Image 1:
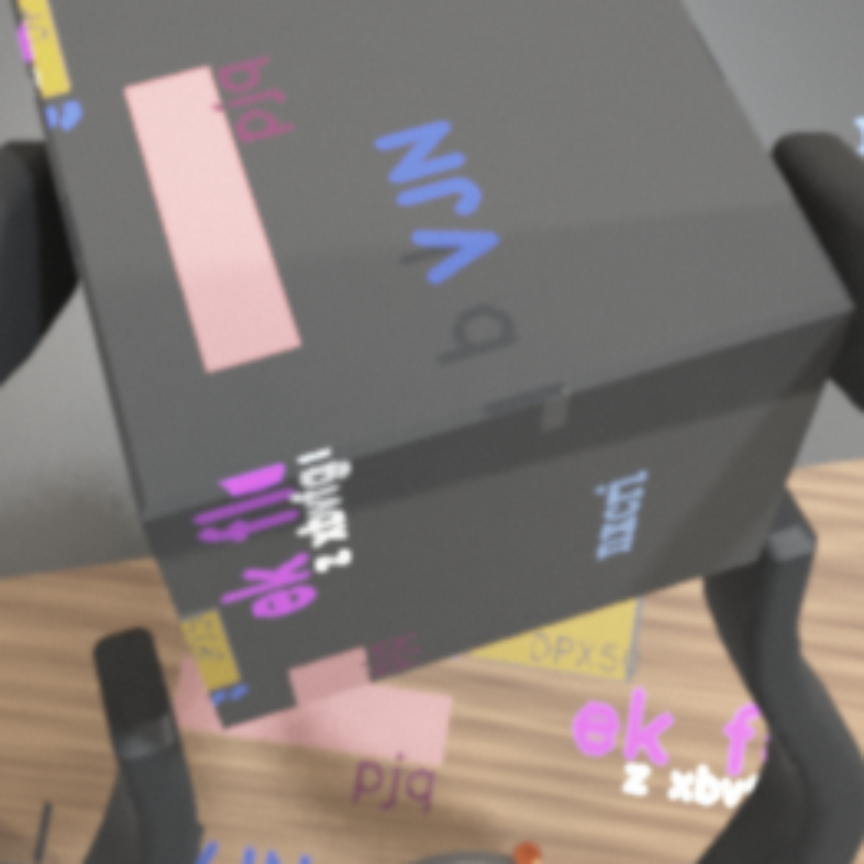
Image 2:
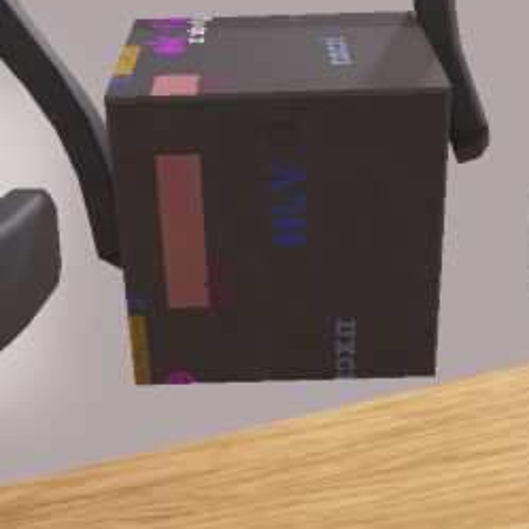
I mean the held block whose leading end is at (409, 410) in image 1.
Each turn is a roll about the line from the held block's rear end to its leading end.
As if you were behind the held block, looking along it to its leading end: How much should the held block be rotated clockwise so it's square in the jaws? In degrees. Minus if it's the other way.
18
